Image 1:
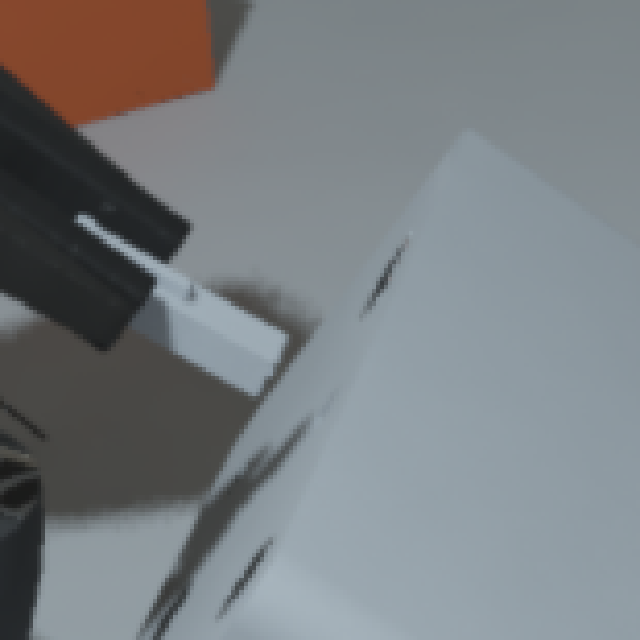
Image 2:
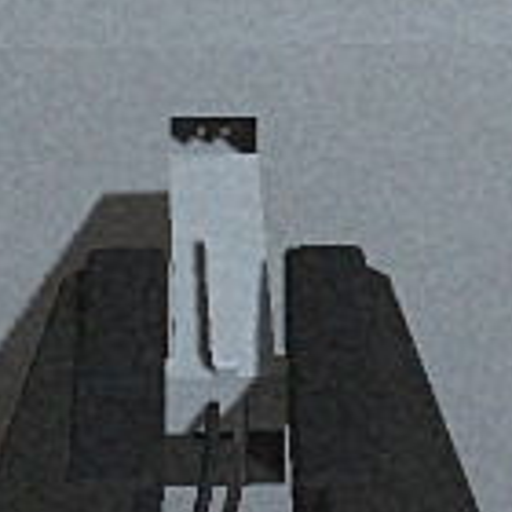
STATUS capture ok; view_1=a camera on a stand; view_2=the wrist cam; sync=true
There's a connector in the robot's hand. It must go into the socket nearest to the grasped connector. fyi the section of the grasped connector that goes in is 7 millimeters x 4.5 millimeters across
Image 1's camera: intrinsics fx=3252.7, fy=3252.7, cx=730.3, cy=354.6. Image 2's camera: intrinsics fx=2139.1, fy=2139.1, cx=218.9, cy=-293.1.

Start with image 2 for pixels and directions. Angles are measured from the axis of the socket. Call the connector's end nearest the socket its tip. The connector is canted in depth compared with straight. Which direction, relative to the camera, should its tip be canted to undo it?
Away from the camera

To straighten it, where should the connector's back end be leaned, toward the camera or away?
It should be leaned toward the camera.

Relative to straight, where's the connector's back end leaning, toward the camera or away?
It's leaning away from the camera.

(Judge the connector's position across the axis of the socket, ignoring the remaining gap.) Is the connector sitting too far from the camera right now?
No

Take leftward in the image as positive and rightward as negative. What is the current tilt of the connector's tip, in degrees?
2°

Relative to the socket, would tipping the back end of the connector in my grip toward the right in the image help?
No
